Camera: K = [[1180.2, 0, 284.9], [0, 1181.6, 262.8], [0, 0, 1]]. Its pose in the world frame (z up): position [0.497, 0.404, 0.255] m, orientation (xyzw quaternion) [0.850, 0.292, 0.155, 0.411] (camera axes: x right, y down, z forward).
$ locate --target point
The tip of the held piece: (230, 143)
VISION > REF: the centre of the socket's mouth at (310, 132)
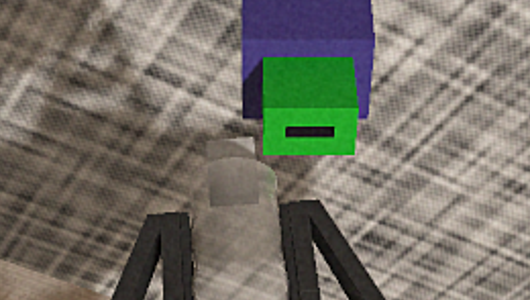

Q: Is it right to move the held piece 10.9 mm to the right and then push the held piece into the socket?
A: Not yet. Tilt the held piece's rear end 2.9 deg to the left, pivoting on its leading end. Turn it 3.3 deg clockwise, as seen from its rear end. Then make that move, and push it straight in.

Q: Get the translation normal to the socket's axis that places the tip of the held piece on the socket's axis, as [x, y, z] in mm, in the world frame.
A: [8.5, 6.8, 0.0]

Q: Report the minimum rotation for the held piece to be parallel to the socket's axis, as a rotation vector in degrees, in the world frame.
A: [2, -2, 0]

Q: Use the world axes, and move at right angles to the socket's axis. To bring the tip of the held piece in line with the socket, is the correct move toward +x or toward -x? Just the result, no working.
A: +x

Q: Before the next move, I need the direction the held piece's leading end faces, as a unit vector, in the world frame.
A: [0.04, -0.13, -0.99]

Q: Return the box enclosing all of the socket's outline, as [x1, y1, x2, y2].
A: [285, 126, 334, 138]

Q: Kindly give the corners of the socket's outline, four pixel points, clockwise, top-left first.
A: (285, 126), (334, 126), (334, 138), (285, 137)

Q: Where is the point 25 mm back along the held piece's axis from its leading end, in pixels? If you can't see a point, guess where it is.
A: (239, 274)

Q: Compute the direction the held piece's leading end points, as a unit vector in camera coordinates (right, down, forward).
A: [-0.08, -0.70, 0.71]

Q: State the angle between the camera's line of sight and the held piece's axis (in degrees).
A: 38.9 deg

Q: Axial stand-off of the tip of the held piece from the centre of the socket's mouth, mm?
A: 2.1 mm

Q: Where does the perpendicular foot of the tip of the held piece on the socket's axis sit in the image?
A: (310, 142)

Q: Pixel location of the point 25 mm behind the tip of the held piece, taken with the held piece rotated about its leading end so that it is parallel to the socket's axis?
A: (229, 276)

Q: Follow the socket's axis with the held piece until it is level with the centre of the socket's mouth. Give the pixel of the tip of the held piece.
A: (230, 133)
